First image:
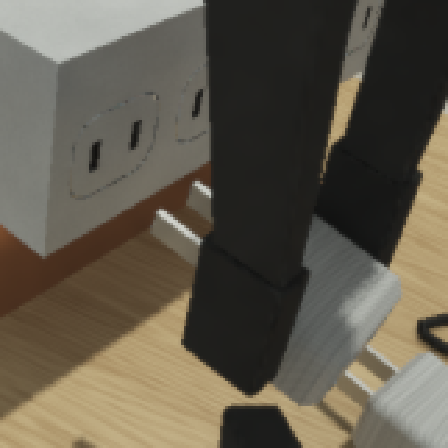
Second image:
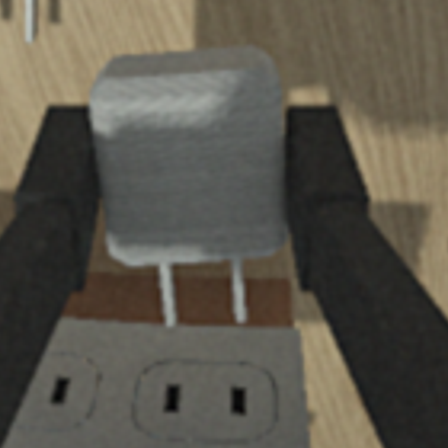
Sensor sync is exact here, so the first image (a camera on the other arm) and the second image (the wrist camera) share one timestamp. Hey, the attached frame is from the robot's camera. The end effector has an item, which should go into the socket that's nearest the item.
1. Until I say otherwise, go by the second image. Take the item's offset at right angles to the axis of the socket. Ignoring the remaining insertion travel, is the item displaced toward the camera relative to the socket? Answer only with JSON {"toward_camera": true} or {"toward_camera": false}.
{"toward_camera": false}
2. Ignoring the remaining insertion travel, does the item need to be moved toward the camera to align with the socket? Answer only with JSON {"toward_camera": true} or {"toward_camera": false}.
{"toward_camera": true}
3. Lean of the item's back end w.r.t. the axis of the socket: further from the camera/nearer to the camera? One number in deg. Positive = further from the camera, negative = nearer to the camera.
8
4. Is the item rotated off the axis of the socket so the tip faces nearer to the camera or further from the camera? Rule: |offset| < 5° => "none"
nearer
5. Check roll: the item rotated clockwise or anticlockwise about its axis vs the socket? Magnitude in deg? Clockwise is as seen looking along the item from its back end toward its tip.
anticlockwise, 3°
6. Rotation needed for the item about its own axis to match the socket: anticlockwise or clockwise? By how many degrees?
clockwise, 3°
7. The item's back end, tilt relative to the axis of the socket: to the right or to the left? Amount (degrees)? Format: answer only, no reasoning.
left, 5°
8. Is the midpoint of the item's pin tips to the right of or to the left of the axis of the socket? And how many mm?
left, 0.2 mm
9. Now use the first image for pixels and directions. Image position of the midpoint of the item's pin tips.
[173, 205]
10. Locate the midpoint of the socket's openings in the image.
[115, 145]
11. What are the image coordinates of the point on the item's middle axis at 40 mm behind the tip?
[323, 320]
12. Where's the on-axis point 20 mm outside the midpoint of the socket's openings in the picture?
[184, 191]
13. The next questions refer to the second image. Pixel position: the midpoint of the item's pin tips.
[205, 315]
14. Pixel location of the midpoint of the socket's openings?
[205, 399]
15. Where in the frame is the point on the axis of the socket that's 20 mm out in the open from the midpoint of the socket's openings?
[206, 327]
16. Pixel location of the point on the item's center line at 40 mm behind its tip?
[188, 117]
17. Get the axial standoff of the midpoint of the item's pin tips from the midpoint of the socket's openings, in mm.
17.6 mm
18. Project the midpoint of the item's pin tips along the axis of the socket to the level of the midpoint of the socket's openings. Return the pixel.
[204, 379]
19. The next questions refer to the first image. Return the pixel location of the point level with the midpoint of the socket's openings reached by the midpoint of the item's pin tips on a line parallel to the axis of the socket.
[113, 165]
